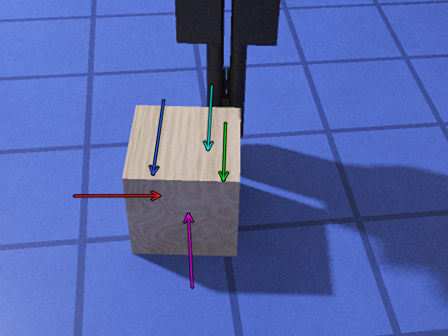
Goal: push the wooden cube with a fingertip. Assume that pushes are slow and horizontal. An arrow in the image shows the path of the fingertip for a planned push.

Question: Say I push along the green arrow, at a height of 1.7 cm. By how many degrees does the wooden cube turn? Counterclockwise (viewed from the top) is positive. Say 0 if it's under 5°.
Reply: -32
